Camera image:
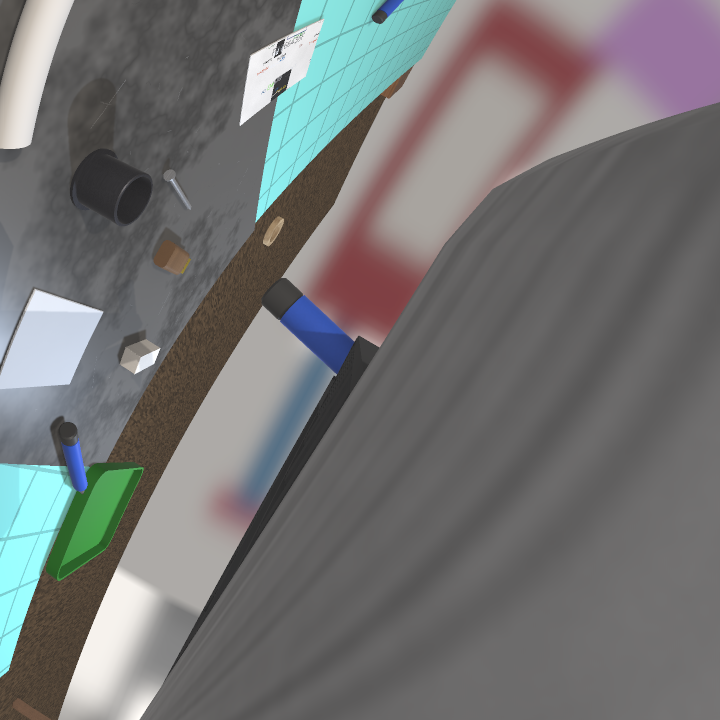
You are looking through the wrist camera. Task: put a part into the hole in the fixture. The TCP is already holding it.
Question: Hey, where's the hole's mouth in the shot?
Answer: (134, 200)

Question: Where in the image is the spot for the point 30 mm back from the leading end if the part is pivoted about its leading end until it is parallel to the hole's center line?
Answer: (346, 332)

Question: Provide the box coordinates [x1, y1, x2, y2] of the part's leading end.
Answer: [261, 278, 282, 300]

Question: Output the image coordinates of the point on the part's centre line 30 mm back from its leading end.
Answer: (335, 348)

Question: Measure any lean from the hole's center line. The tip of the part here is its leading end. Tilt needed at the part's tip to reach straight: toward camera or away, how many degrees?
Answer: Toward, 4°

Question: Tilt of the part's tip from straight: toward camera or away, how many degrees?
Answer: Away, 4°

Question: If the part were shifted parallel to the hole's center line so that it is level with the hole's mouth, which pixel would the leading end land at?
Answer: (129, 210)

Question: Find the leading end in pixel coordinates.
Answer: (271, 289)

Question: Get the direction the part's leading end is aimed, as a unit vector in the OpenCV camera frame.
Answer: [-0.73, -0.68, -0.10]

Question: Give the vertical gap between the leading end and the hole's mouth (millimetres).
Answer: 64.9 mm

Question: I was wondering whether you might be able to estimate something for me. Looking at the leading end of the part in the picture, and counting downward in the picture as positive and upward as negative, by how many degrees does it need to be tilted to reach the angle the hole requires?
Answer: +13°
